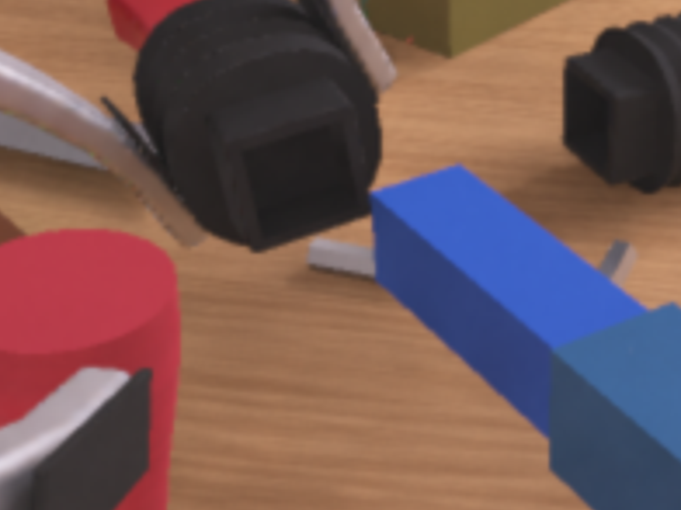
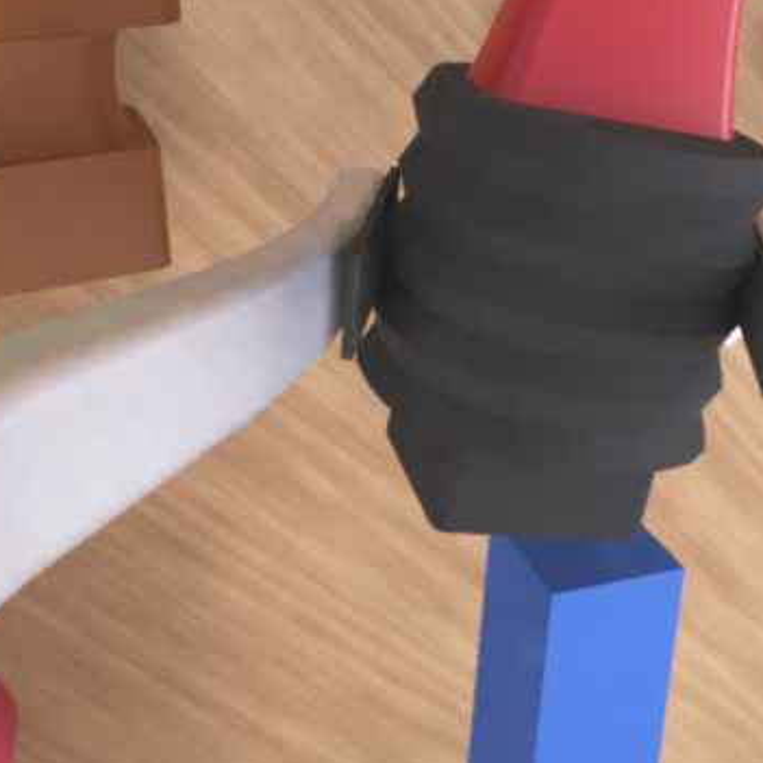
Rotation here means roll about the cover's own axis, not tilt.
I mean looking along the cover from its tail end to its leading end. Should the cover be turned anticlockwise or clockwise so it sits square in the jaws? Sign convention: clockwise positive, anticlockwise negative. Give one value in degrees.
20
